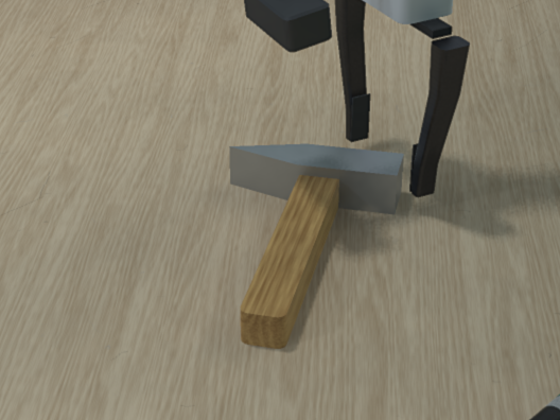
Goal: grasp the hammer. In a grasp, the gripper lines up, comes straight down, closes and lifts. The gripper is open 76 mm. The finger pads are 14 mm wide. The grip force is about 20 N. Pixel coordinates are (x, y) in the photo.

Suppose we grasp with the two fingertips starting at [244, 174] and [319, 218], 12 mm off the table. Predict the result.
A finger hits the hammer on the way in.
